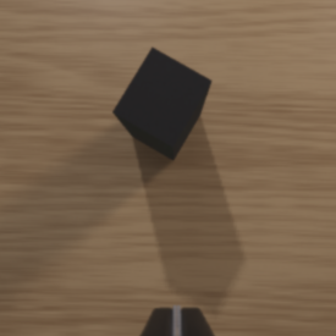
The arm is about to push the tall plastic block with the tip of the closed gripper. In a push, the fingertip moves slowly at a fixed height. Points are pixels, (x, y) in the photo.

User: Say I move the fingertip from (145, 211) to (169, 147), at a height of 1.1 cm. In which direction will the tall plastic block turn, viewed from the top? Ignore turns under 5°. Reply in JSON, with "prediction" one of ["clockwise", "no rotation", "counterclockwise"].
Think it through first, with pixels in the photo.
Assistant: In the photo, it goes mostly up.
The center of mass is at (164, 113). Projected to the push's height, it's at (166, 123).
The push's line passes right of the center of mass.
Pushing up, right of the center of mass, turns it counterclockwise.
Answer: {"prediction": "counterclockwise"}
